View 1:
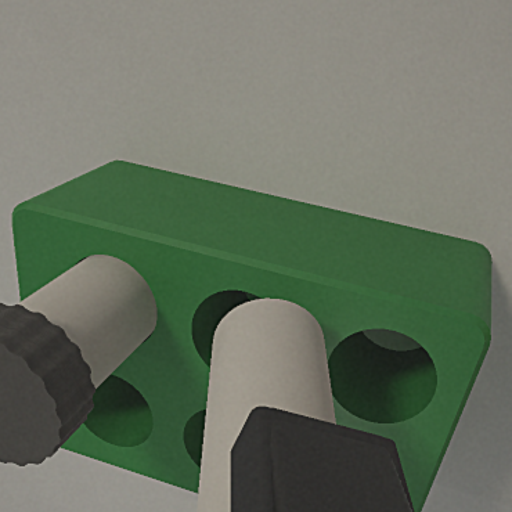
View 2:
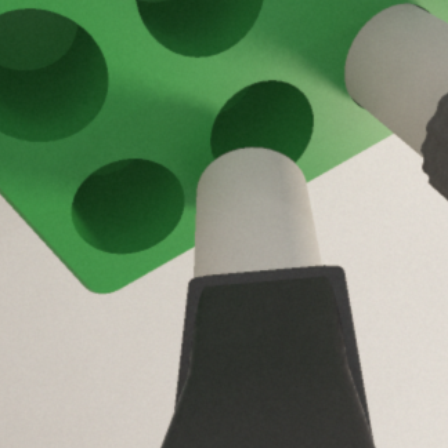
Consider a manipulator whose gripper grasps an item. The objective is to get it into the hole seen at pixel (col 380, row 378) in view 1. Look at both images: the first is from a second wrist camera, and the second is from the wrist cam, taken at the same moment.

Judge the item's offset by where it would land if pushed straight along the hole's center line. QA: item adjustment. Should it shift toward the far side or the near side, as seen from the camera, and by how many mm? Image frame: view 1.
Far side, 2 mm
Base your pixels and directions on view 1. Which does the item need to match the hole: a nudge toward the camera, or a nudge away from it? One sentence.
It needs a nudge away from the camera.
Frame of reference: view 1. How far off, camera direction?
2 mm too close to the camera.
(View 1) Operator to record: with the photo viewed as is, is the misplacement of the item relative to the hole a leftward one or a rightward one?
Leftward
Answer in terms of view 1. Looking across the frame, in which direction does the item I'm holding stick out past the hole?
To the left.
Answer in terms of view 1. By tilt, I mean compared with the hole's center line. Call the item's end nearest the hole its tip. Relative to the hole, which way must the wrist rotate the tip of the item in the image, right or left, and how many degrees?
Right, 19 degrees
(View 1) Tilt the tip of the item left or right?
Right
